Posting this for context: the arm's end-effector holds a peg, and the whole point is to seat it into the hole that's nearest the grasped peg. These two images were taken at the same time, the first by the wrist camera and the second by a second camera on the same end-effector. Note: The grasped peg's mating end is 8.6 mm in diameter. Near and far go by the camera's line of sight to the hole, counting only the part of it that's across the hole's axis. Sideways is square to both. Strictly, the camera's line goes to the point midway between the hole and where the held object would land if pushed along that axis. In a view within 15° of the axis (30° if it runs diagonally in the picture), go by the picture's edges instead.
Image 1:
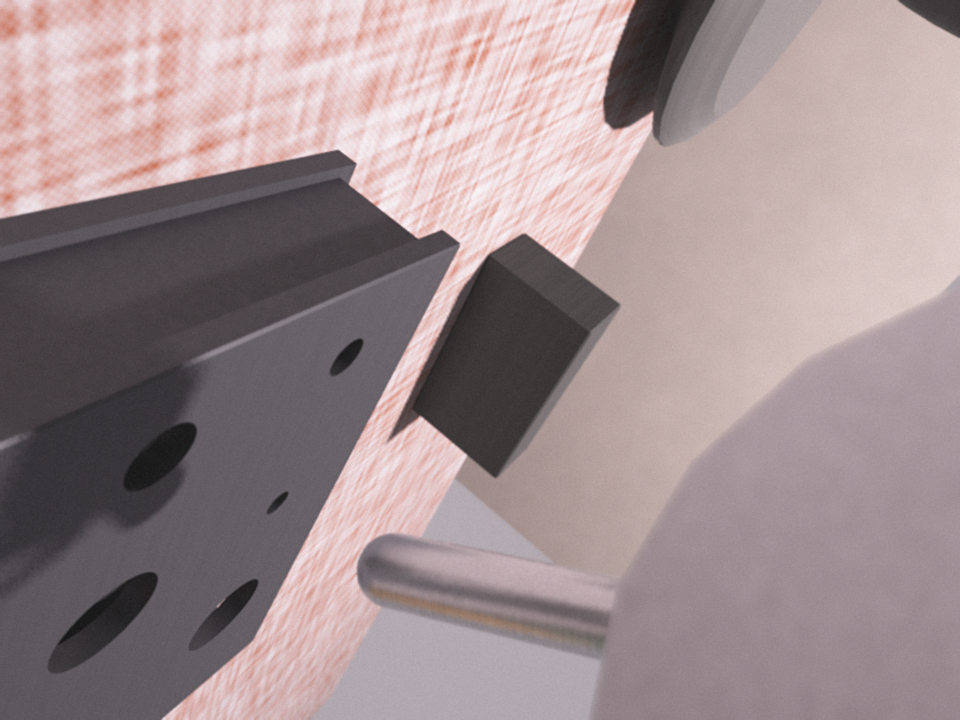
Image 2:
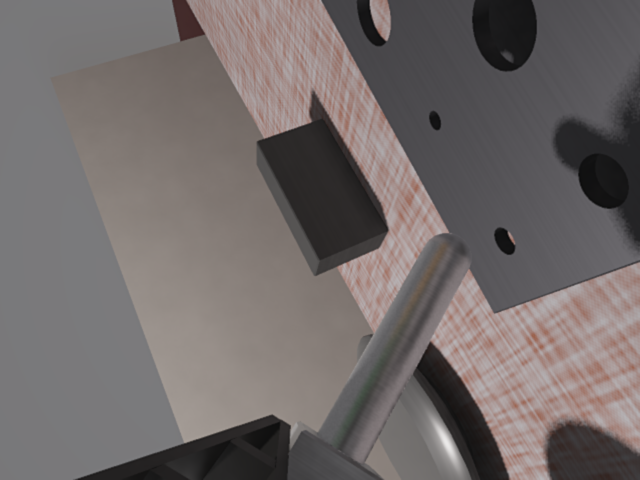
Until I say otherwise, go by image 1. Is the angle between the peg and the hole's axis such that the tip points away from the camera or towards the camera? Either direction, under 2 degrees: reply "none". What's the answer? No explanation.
away
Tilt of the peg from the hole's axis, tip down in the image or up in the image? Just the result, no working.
down
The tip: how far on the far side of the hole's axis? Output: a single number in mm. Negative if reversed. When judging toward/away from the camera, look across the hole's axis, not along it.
8.3
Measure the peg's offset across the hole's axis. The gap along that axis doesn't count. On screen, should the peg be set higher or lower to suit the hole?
lower
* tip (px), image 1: (362,563)
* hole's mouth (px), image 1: (161,457)
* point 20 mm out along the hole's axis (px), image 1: (288,575)
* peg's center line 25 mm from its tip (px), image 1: (564,608)
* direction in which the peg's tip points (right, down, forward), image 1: [-0.91, -0.09, 0.40]
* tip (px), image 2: (457,237)
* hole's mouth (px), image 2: (602,181)
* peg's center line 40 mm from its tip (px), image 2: (343,443)
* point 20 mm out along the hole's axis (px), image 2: (509,223)
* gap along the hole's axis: 23.8 mm
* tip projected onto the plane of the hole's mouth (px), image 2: (559,191)
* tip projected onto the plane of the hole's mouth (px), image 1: (221,435)
